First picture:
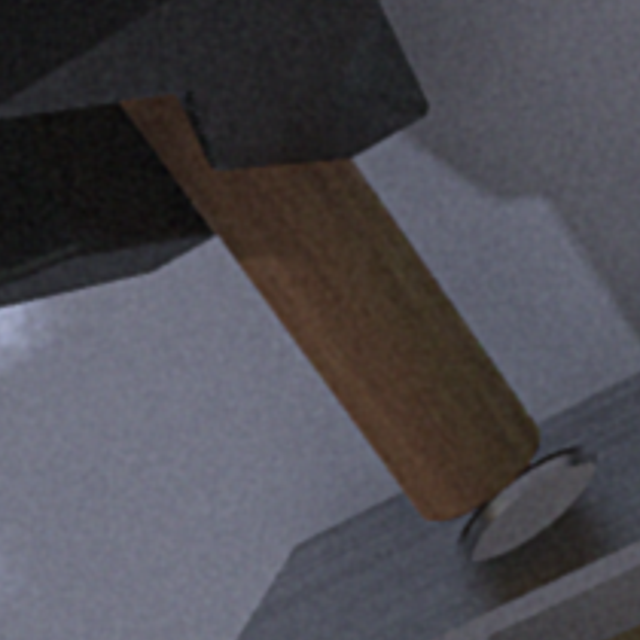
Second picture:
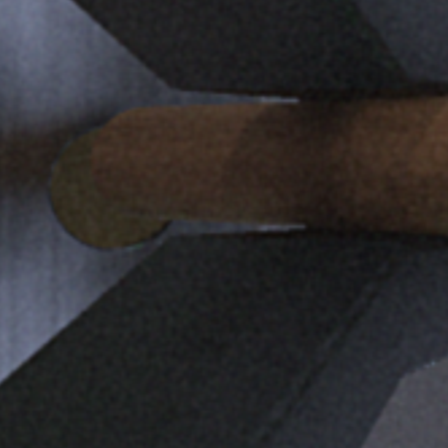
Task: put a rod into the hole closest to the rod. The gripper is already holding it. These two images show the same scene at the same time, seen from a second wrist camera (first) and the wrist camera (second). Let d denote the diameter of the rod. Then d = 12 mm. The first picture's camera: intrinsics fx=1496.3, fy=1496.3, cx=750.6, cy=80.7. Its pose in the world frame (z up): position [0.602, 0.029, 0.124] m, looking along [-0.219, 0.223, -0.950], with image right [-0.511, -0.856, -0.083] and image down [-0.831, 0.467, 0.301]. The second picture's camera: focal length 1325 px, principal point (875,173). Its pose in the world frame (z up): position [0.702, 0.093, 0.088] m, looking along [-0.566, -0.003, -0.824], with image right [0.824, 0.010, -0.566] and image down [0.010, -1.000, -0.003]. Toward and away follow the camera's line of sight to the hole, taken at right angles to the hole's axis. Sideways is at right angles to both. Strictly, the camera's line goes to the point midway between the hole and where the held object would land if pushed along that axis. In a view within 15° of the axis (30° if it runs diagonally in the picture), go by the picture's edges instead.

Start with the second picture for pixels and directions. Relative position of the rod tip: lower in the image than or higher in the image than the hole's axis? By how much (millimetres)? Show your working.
Tip at (146,162), hole at (118,187)
Gap along the axis ≈ 3.0 mm
Pushed straight in, it lands at (132,162)
Its miss has a component of 25.6 px toward the top of the picture
Scale that way ≈ 9.27 px/mm
Offset = 25.6 / 9.27 = 2.8 mm
Answer: 2.8 mm higher
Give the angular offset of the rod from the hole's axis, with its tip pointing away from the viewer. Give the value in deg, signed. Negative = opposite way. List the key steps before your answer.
If it were straight, the rod would be seen about 27° from end-on
It's seen about 27° from end-on
Its tail end leans 27 - 27 = 0°
Answer: 0
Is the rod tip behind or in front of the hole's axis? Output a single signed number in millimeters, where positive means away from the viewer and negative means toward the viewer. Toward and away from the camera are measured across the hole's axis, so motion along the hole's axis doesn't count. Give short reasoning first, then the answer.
The second picture: tip at (146,162), hole at (118,187)
The first picture: tip at (485,477), hole at (527,501)
Let g be the gap along the axis, d the offset away from the second picture's camera, and s the offset downward in the second picture
s ≈ -2.8 mm
In the second picture it looks 2.5 mm out along the axis: 0.44 g + 0.9 d + 0.02 s = 2.5
In the first picture it looks 3.8 mm out along the axis: 0.93 g + 0.31 d - 0.18 s = 3.8
Solving: g = 3.1 mm, d = 1.3 mm
Answer: 1.3
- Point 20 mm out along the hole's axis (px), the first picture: (392,310)
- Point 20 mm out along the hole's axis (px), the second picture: (220,191)
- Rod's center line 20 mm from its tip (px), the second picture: (251,163)
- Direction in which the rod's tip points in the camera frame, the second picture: [-0.82, -0.01, 0.57]
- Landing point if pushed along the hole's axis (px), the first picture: (504,504)
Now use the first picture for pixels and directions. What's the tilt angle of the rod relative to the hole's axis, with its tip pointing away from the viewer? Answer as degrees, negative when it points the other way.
0
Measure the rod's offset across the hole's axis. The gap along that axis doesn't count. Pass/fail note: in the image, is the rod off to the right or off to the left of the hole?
Off to the left
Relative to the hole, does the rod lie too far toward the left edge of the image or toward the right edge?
It lies too far toward the left edge.
